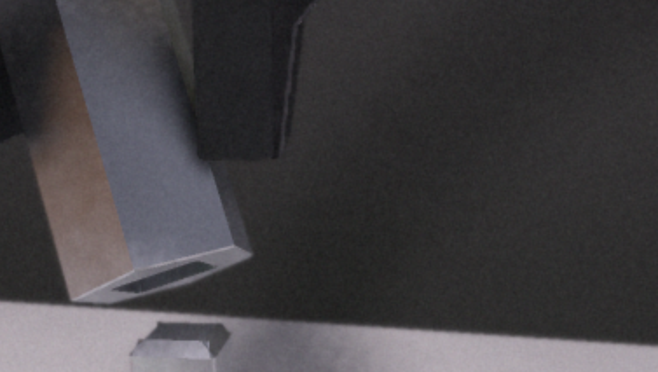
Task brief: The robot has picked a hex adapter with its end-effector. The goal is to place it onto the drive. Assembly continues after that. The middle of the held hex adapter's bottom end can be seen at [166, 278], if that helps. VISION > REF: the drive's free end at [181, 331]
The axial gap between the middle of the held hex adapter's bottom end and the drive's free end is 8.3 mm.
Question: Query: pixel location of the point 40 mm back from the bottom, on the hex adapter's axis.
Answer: [91, 24]
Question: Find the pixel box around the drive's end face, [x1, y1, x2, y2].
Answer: [136, 320, 223, 343]
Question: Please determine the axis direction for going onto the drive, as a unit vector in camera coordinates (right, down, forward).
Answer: [0.03, 0.97, 0.22]
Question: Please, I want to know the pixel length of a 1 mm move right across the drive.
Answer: 6.8
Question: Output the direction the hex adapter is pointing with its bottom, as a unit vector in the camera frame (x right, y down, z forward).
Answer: [0.29, 0.95, -0.12]
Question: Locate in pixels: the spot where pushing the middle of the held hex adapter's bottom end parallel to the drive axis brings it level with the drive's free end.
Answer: [169, 333]
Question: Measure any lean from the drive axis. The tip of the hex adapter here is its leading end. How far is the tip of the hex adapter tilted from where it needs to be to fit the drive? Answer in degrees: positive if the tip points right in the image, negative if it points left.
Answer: +13°
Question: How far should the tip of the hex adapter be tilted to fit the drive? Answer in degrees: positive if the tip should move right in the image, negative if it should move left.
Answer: -13°
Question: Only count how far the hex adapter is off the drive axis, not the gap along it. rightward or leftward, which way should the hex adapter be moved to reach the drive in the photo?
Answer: rightward
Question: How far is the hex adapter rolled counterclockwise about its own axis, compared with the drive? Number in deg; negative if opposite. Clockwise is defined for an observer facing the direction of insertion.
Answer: 2
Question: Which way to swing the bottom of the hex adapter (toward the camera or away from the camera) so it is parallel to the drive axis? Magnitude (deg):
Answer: Away, 21°
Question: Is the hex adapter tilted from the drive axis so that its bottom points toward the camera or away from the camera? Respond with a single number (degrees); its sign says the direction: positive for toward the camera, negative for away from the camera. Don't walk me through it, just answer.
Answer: 21
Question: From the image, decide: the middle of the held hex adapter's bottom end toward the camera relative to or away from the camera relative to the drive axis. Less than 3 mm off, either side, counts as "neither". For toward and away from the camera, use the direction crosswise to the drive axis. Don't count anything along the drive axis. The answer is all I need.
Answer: neither
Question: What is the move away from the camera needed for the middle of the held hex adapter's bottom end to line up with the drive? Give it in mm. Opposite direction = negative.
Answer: 1
